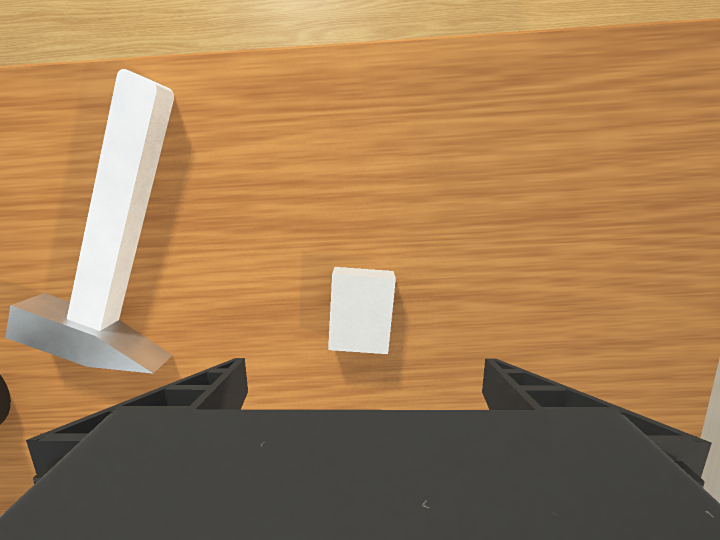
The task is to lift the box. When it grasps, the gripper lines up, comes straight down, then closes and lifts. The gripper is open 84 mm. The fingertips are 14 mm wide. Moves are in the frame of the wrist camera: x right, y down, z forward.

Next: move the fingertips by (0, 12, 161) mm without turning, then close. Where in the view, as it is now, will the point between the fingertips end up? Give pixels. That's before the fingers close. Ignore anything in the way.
(362, 330)

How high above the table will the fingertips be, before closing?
7 mm

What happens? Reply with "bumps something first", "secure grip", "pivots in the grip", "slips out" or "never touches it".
secure grip

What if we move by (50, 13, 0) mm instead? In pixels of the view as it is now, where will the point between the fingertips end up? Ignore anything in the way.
(506, 413)

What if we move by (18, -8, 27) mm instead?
(405, 336)
